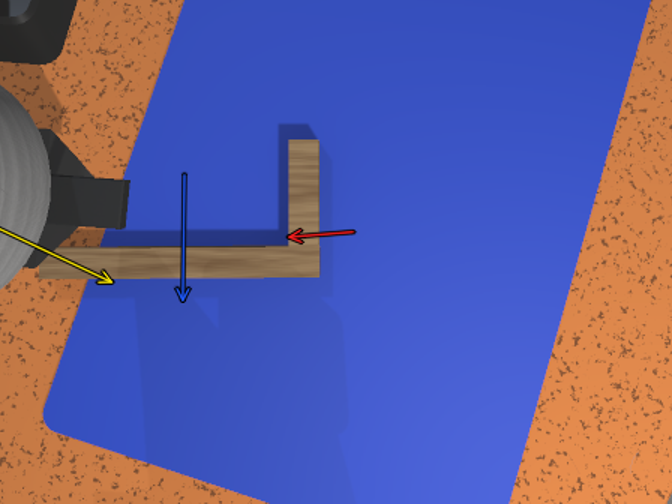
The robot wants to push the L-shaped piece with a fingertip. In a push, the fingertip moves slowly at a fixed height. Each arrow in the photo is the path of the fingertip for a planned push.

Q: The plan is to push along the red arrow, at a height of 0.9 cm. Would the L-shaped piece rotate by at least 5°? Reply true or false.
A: false
